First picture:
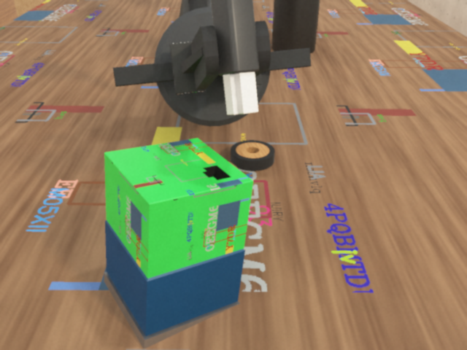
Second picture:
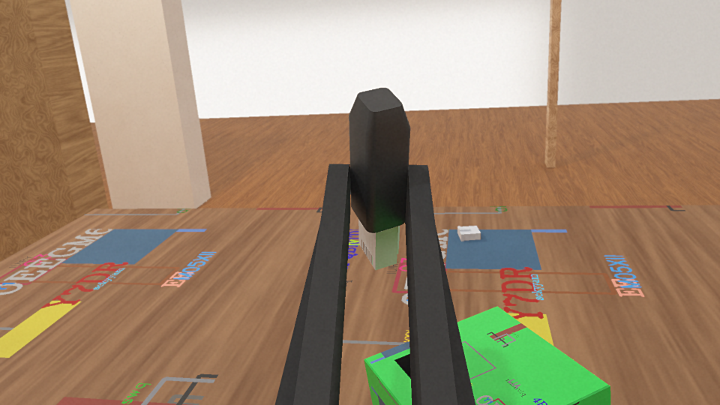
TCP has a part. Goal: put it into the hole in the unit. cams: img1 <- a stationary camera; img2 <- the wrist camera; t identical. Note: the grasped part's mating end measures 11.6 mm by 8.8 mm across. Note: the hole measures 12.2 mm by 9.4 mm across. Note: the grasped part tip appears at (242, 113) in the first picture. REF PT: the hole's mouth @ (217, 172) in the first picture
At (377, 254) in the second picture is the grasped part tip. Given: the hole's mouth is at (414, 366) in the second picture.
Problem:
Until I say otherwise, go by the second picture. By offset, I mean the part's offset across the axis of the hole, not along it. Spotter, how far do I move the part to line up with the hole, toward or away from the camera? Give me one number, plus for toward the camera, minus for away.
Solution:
+11 mm
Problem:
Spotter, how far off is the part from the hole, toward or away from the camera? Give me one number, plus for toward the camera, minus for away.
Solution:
-11 mm
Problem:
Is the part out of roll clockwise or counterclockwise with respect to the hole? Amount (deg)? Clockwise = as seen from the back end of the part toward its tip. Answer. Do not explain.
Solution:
Clockwise, 2°
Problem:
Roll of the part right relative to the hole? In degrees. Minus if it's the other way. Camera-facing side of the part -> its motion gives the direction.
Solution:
-2
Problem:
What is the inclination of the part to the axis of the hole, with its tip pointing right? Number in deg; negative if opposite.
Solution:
-8
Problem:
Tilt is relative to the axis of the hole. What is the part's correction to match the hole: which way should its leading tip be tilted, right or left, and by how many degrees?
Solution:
Right, 8 degrees
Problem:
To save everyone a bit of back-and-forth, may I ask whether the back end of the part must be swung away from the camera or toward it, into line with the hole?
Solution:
Away
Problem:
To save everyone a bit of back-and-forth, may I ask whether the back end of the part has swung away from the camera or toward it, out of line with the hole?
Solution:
Toward
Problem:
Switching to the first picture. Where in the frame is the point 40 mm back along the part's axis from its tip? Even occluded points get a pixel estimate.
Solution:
(231, 4)
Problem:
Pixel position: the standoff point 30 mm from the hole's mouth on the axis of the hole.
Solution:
(223, 106)
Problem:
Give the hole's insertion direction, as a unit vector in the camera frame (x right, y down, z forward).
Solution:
[-0.10, 0.88, 0.47]
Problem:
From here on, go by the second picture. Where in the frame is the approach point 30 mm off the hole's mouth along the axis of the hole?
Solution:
(399, 273)
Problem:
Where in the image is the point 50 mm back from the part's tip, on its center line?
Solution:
(379, 101)
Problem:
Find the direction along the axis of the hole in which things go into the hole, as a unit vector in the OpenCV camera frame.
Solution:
[0.17, 0.92, 0.35]
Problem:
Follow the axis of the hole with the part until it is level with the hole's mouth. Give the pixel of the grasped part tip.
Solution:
(393, 346)
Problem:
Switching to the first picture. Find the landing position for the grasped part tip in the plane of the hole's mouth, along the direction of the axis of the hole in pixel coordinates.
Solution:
(234, 185)
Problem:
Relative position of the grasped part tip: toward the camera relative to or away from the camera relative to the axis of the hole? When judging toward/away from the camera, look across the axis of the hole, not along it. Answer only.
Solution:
Toward
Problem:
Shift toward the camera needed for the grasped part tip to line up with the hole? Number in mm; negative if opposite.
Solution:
-10
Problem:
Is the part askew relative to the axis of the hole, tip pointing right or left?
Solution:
Right
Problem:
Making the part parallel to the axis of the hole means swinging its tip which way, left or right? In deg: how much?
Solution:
Left, 12°
